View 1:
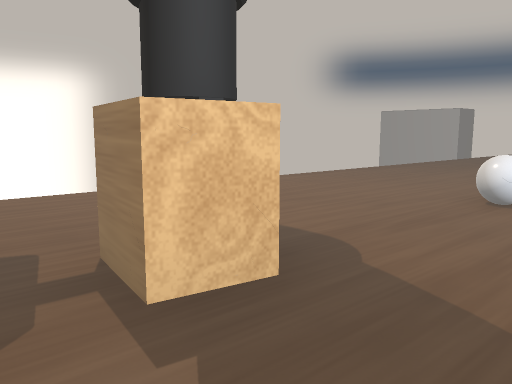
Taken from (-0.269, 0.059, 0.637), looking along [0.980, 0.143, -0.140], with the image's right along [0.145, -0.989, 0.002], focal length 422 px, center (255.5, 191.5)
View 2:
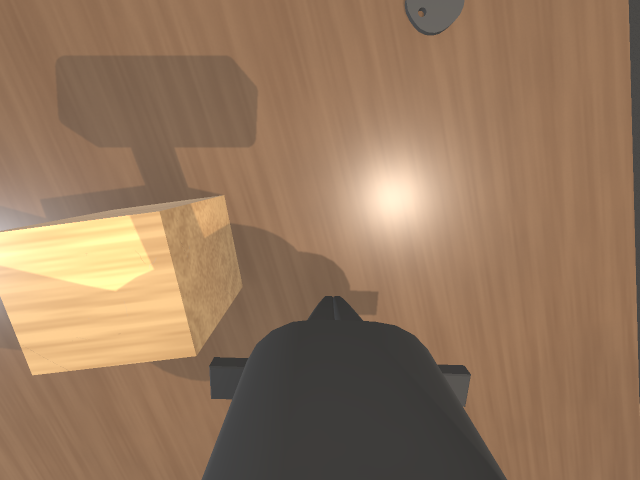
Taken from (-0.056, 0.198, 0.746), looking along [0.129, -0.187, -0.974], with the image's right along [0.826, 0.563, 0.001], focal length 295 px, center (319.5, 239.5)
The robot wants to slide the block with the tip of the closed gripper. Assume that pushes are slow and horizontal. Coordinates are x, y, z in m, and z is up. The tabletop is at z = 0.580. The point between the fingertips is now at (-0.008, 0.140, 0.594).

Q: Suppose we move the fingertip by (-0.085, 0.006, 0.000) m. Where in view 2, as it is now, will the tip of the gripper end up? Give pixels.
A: (204, 214)

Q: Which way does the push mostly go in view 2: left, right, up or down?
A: left

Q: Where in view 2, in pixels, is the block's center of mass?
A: (146, 268)

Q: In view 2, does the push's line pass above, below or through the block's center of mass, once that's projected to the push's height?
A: Above it

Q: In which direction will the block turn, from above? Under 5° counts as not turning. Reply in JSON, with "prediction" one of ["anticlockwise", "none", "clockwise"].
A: {"prediction": "anticlockwise"}

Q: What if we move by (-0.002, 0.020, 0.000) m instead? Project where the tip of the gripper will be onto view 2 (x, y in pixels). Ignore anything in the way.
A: (350, 278)

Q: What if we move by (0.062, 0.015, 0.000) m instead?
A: (435, 344)

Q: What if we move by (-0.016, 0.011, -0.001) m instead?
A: (318, 277)

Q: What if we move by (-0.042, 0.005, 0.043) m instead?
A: (257, 293)
